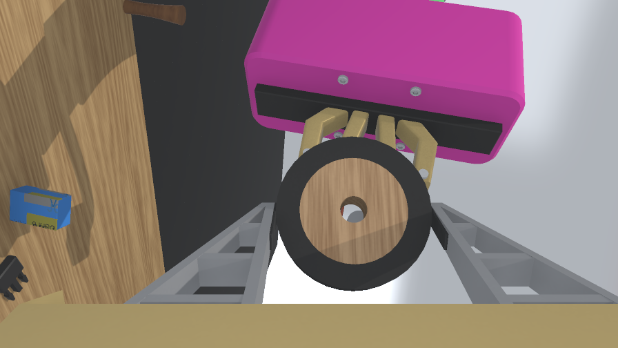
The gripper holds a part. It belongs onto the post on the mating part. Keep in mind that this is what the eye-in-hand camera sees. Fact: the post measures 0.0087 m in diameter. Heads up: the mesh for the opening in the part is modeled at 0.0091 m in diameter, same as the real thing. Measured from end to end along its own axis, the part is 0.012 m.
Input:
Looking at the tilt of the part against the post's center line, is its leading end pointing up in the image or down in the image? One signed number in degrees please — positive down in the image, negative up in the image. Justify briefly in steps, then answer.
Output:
Leading end at [350, 216]
10 mm back along its center line: [353, 210]
If it were straight, that would be at [353, 210]
The difference has a component of 0.1 px up in the image
At about 2.9 px/mm, that's 0.1 / 2.9 = 0.0 mm
Its back end leans asin(0.0 / 10) = 0° that way
=> 0

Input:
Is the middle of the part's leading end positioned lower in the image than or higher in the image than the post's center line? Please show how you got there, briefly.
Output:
Leading end at [350, 216], post at [359, 222]
Gap along the axis ≈ 1.0 mm
Pushed straight on, it lands at [350, 217]
Its miss has a component of 5.0 px up in the image
Scale that way ≈ 2.74 px/mm
Offset = 5.0 / 2.74 = 1.8 mm
=> Higher

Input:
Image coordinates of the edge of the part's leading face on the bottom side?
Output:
[352, 291]

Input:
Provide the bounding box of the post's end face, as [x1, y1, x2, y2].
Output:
[347, 210, 371, 234]

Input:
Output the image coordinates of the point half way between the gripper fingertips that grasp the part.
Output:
[351, 209]

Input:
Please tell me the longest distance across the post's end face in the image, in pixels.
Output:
24

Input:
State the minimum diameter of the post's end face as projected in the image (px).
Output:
23

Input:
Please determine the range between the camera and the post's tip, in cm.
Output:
17.0 cm

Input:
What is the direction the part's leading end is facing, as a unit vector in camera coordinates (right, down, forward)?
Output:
[0.01, 0.29, 0.96]
